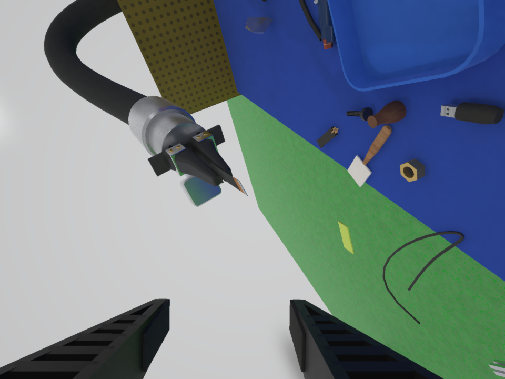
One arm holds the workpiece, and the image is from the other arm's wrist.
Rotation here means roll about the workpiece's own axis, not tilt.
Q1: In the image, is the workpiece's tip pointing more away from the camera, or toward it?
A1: toward
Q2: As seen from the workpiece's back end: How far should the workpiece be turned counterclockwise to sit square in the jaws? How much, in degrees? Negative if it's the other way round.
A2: 8
